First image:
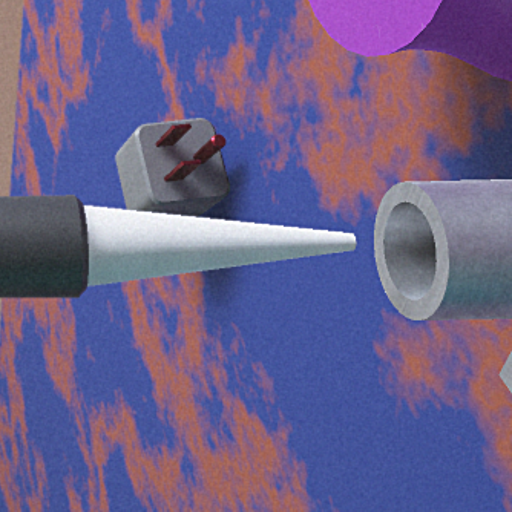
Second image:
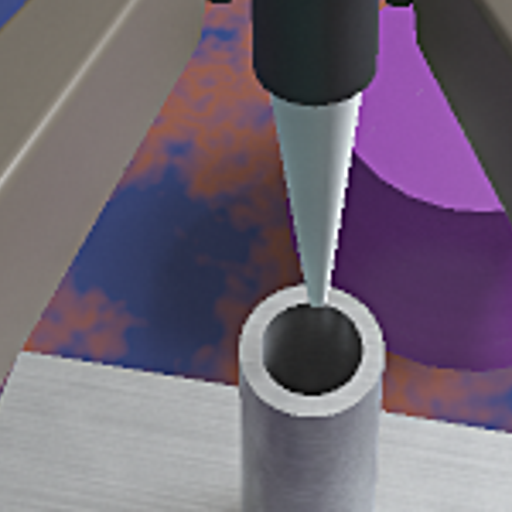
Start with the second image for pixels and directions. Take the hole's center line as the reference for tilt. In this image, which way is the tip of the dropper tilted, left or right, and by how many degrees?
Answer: Right, 1.5 degrees

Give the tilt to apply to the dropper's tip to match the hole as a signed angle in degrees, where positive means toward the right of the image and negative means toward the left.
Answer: -1.5°

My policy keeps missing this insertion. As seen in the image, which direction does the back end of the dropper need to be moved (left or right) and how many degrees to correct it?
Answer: Right, 1.5 degrees

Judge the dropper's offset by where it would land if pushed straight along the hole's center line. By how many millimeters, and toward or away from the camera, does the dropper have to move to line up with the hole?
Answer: 1.5 mm toward the camera.

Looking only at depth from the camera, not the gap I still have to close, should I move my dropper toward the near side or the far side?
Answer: Toward the near side.

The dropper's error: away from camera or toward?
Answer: Away from the camera.

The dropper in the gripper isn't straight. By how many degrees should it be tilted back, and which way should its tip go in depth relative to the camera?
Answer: 3.0°, tip away from the camera
